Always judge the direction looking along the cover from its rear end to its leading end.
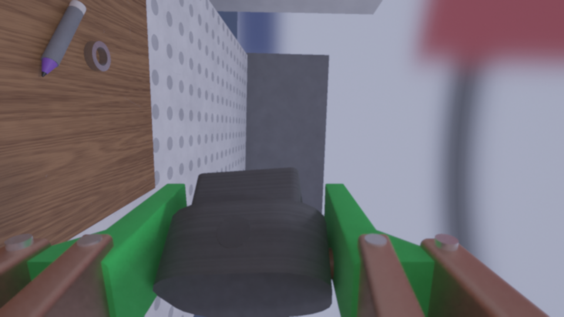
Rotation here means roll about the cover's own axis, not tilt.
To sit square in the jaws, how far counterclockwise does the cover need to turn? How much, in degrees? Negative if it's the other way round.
-6
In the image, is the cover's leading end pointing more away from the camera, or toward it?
away
